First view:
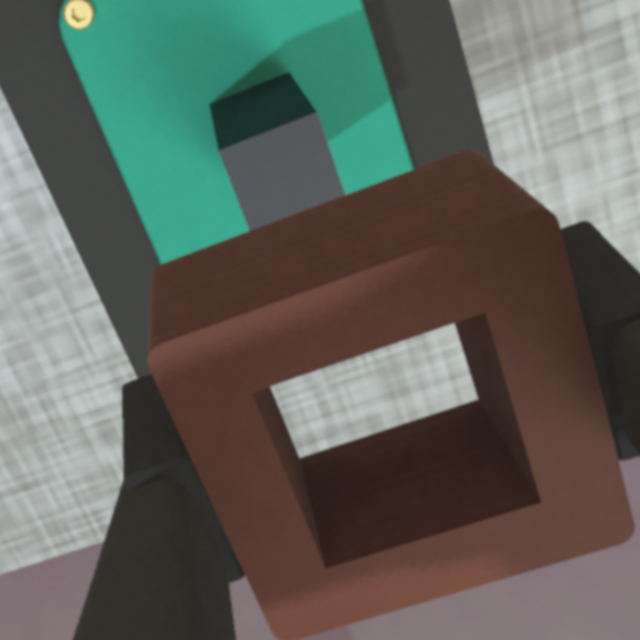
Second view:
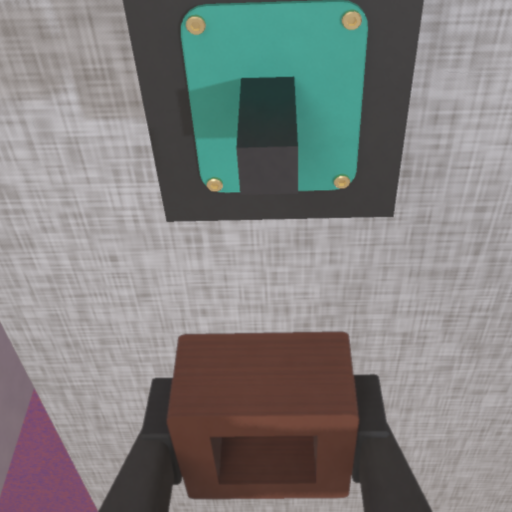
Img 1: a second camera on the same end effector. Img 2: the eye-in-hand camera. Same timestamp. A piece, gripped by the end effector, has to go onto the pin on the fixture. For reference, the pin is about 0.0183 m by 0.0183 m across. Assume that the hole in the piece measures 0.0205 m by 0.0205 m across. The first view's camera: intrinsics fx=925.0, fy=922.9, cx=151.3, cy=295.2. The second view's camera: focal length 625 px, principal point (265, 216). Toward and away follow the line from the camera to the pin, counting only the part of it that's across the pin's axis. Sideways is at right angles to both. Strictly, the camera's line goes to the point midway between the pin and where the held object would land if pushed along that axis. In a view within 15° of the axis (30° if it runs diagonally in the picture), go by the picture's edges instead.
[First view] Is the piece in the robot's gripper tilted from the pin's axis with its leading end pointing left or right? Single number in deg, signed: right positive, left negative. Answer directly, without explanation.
0
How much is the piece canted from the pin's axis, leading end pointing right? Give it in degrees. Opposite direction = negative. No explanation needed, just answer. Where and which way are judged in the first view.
0
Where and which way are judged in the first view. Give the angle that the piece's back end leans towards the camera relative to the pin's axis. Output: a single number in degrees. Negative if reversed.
0
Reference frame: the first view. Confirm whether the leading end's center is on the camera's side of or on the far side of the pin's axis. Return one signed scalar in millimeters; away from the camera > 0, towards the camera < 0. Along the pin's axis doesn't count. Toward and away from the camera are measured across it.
-1.5
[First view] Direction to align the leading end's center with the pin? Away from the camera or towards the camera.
away
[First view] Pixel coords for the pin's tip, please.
(284, 178)
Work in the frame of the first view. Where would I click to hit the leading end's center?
(359, 352)
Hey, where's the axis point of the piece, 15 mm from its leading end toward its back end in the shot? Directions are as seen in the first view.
(390, 426)
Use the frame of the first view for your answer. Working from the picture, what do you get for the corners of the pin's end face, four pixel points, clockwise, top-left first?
(218, 150), (317, 112), (348, 205), (253, 240)
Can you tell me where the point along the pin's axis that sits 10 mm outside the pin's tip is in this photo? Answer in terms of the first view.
(291, 195)
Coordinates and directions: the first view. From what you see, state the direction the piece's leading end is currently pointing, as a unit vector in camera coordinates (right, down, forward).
[0.02, -0.40, 0.92]
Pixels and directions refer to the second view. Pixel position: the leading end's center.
(266, 379)
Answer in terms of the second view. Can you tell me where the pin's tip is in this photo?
(268, 171)
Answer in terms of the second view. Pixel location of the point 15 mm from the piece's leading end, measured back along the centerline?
(265, 443)
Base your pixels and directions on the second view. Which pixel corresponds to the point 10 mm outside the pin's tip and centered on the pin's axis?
(268, 193)
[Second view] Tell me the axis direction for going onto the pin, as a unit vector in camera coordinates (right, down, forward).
[0.01, -0.68, 0.73]
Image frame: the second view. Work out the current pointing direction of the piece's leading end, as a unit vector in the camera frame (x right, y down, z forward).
[0.01, -0.68, 0.73]
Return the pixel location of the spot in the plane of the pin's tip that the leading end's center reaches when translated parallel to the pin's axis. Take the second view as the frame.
(267, 175)
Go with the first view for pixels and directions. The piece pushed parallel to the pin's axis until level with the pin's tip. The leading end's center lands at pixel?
(283, 169)
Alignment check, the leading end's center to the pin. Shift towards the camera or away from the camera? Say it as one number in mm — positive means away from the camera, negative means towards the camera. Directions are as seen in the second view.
-1.6
